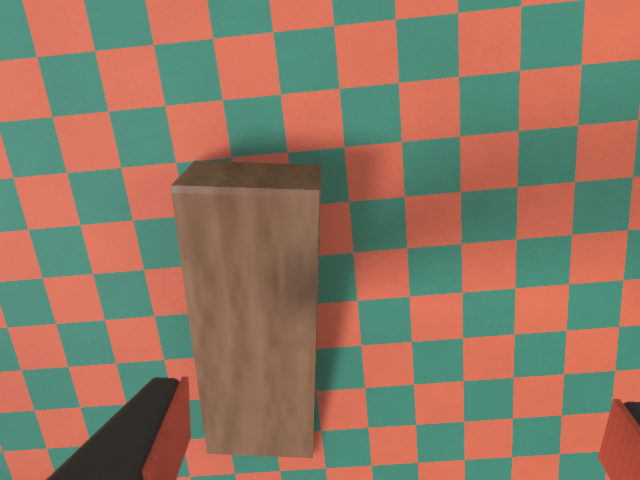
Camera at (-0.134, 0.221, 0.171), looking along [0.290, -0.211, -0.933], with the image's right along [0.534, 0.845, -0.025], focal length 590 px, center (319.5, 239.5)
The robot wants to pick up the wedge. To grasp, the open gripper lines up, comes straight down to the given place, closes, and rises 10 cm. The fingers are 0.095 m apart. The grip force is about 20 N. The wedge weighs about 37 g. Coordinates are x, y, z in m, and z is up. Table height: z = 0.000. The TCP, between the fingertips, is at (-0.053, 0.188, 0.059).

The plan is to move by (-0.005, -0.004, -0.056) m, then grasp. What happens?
A finger hits the wedge on the way in.

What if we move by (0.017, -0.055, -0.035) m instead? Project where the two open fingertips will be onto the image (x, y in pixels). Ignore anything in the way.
(107, 451) and (409, 467)

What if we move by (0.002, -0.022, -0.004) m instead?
(127, 442) and (517, 463)

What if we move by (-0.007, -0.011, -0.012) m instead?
(151, 374) and (532, 394)

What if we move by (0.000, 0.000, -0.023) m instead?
(209, 354) and (568, 372)

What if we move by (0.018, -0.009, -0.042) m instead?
(233, 376) and (541, 392)
